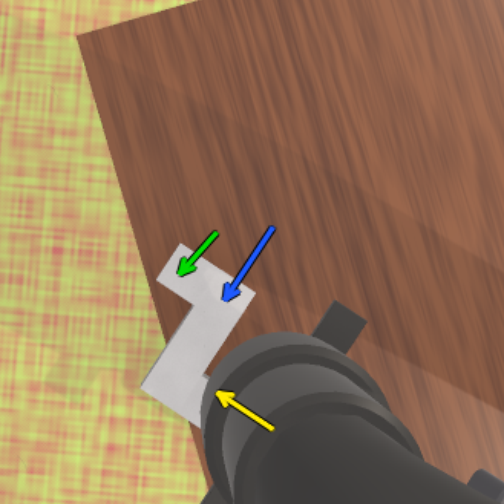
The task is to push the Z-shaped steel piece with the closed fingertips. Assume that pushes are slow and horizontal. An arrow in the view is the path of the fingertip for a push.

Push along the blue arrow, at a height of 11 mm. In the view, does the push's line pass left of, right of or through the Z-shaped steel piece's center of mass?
Through it

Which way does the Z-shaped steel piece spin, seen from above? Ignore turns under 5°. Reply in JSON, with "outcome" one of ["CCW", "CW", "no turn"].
{"outcome": "no turn"}
